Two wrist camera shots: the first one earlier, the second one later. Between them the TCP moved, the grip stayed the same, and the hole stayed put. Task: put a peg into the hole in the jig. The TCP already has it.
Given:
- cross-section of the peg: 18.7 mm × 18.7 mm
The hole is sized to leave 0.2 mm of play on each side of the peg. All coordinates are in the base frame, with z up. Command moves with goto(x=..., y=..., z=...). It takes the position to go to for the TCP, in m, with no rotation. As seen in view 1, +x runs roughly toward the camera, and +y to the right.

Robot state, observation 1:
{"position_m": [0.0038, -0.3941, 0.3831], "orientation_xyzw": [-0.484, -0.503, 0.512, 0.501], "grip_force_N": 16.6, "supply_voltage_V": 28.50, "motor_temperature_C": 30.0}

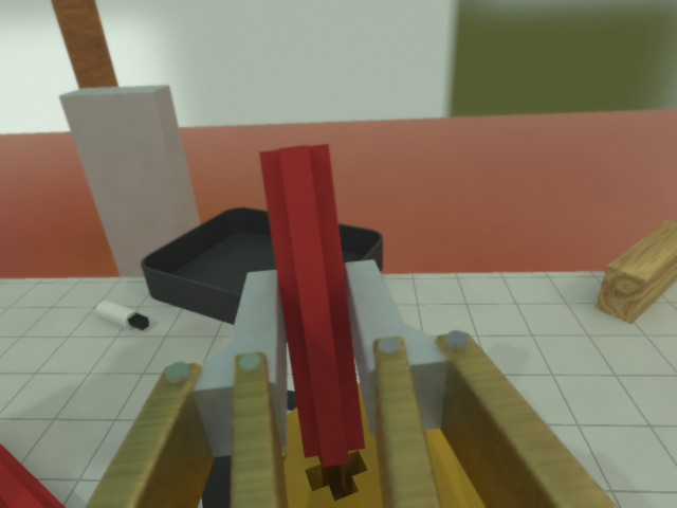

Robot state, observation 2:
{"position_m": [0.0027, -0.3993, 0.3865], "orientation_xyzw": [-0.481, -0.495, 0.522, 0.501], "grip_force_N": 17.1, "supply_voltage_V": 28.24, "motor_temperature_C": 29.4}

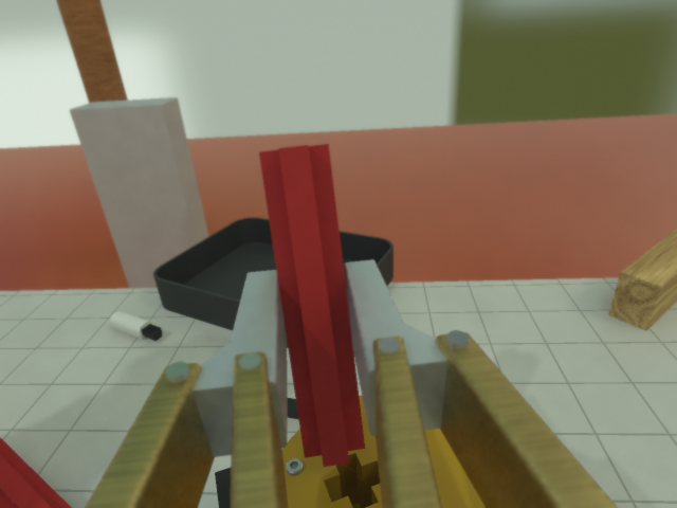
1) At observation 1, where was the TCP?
[0.0038, -0.3941, 0.3831]
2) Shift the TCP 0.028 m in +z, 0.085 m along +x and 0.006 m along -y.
goto(x=0.0877, y=-0.4053, z=0.4145)
